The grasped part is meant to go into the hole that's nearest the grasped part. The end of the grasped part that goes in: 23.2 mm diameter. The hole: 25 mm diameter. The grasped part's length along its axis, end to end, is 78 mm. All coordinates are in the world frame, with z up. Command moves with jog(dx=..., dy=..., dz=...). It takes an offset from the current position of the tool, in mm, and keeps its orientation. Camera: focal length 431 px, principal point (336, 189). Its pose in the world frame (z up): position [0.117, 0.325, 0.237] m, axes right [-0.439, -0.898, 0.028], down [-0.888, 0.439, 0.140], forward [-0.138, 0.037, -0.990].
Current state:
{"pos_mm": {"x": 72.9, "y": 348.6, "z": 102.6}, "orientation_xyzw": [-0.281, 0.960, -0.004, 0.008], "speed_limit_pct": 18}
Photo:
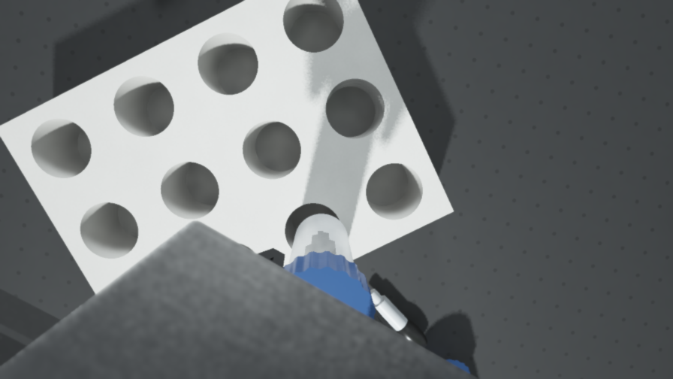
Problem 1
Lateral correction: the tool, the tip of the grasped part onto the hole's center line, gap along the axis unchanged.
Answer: jog(dx=4.8, dy=1.6, dz=0.0)
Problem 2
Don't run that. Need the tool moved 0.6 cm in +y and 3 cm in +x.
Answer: jog(dx=30.0, dy=6.0, dz=0.0)
